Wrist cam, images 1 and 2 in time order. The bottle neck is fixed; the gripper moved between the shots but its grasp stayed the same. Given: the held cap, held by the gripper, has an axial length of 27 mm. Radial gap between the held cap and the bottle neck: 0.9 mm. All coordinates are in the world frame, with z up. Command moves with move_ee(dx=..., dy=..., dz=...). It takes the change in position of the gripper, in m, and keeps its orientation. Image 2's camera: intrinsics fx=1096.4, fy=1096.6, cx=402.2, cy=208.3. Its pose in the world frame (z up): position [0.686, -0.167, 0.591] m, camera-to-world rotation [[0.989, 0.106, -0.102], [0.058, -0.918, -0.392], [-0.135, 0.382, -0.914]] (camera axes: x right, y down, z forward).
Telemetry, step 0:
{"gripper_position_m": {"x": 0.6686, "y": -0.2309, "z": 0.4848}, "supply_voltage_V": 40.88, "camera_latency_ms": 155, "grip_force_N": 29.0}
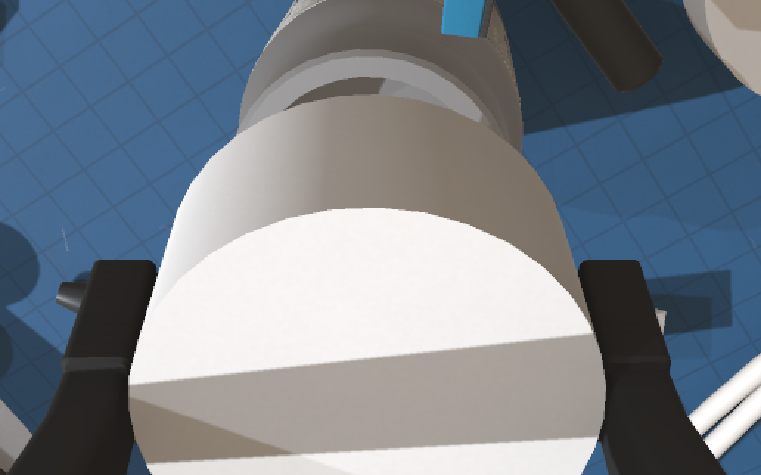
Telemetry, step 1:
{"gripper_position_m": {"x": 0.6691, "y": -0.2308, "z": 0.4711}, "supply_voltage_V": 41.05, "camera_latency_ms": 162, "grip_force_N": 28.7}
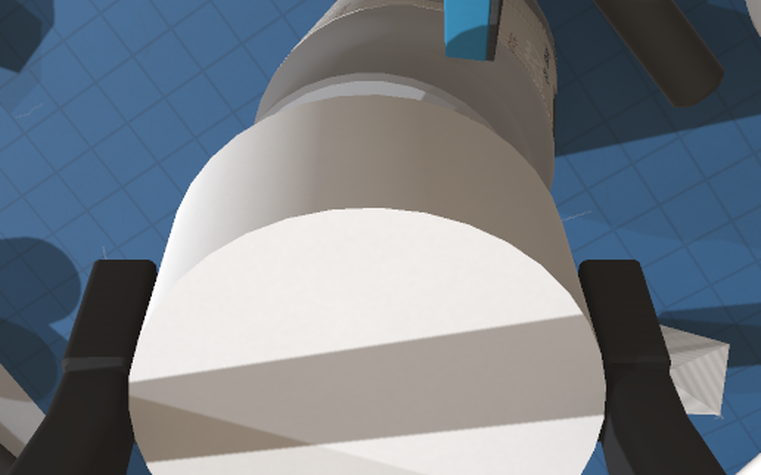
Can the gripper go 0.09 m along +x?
move_ee(dx=0.0900, dy=0.0000, dz=0.0000)

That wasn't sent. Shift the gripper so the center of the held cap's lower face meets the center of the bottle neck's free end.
move_ee(dx=-0.0020, dy=-0.0009, dz=-0.0179)

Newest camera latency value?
162 ms
